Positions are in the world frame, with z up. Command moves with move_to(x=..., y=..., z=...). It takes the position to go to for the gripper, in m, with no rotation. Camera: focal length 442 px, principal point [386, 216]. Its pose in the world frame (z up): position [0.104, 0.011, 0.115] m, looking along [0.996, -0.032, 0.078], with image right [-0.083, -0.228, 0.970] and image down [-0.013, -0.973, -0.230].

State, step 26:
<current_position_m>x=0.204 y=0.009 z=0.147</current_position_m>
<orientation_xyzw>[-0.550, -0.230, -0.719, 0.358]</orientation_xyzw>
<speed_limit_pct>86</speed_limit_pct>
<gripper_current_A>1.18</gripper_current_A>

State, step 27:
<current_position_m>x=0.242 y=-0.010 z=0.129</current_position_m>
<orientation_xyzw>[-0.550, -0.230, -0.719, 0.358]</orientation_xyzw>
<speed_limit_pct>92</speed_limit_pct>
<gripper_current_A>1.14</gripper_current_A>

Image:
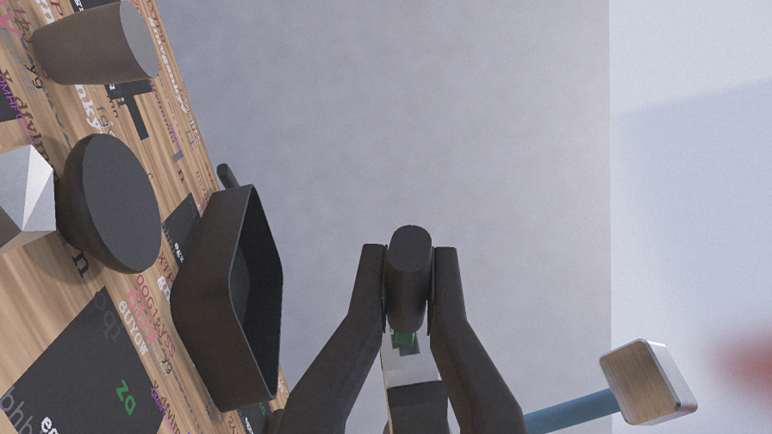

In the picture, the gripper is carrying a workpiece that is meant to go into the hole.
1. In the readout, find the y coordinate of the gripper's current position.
-0.010

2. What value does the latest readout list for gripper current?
1.14 A

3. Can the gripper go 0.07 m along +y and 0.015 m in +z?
move_to(x=0.242, y=0.060, z=0.144)

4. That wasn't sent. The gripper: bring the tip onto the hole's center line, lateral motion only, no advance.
move_to(x=0.242, y=-0.010, z=0.129)
